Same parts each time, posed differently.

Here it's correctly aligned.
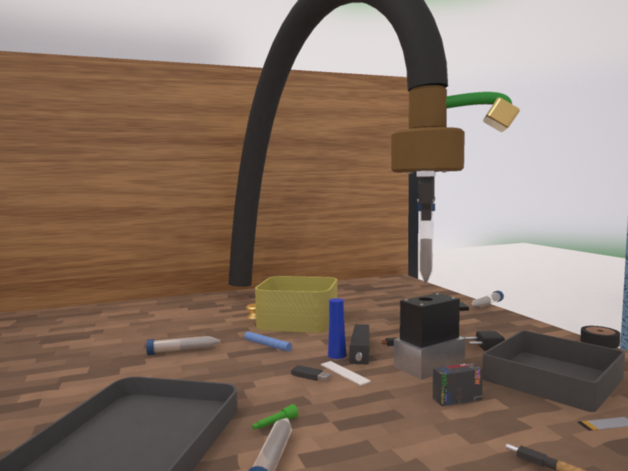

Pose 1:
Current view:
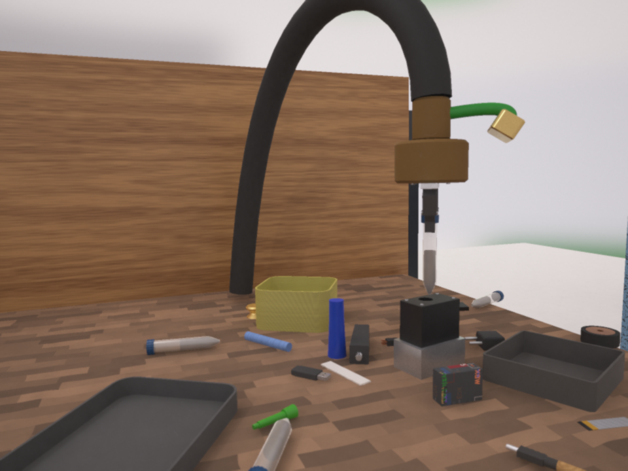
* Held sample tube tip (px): (429, 294)

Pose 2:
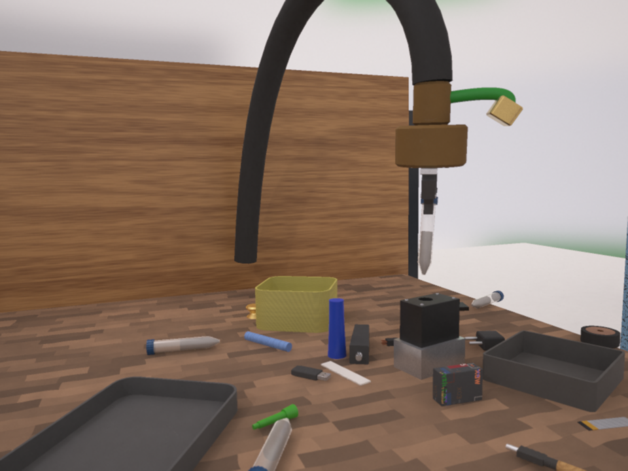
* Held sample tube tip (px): (423, 275)

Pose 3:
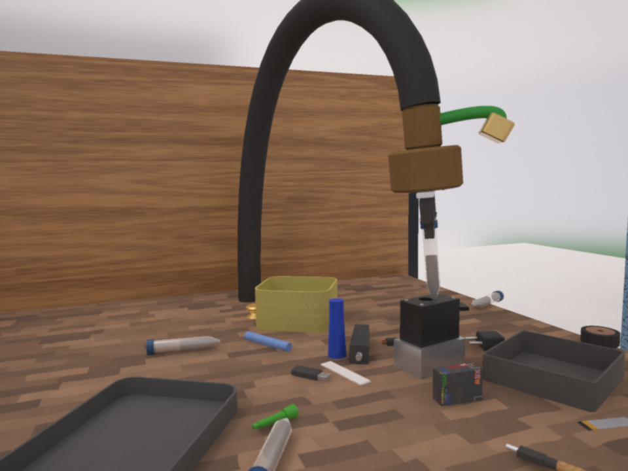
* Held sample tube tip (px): (434, 298)
